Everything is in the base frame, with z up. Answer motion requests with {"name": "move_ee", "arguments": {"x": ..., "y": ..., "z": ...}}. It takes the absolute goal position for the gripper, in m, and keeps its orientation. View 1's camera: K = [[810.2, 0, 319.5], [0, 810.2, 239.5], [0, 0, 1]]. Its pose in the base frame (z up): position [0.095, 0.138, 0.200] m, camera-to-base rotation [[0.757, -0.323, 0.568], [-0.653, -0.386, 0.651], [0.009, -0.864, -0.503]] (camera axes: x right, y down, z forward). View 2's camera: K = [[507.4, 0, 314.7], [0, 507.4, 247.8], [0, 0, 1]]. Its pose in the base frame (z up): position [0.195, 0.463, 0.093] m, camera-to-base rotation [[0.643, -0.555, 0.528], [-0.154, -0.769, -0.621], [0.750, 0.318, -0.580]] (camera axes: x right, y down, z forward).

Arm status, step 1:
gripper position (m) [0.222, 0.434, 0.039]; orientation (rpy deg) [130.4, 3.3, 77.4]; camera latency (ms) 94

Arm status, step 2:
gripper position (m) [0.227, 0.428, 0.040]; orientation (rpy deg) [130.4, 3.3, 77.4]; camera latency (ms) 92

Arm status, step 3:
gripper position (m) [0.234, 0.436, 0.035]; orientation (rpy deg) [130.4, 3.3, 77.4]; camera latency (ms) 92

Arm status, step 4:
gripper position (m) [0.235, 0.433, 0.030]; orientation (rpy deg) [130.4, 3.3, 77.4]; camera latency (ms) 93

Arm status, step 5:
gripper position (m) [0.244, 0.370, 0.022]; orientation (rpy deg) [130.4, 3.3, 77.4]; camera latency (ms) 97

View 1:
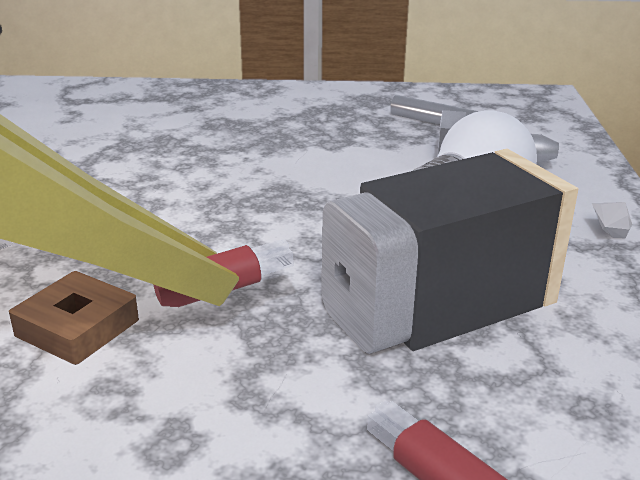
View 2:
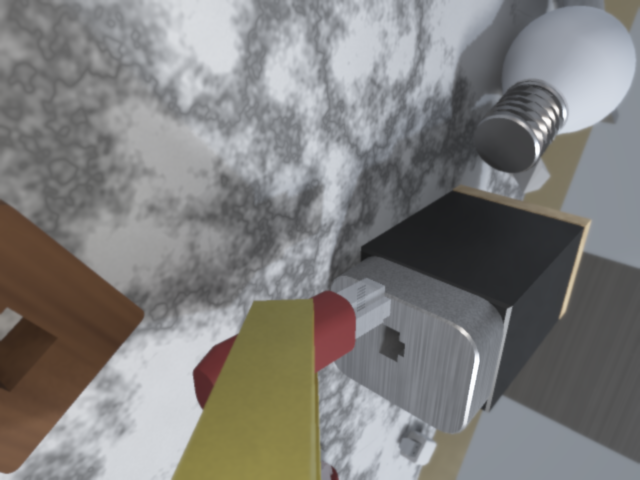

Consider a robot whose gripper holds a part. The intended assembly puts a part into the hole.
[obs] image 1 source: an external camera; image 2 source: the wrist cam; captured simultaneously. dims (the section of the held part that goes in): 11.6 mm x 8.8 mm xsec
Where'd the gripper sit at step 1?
[0.222, 0.434, 0.039]
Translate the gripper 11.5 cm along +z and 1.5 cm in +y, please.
{"name": "move_ee", "arguments": {"x": 0.244, "y": 0.385, "z": 0.137}}
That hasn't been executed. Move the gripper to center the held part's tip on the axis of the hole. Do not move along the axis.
{"name": "move_ee", "arguments": {"x": 0.239, "y": 0.347, "z": 0.020}}
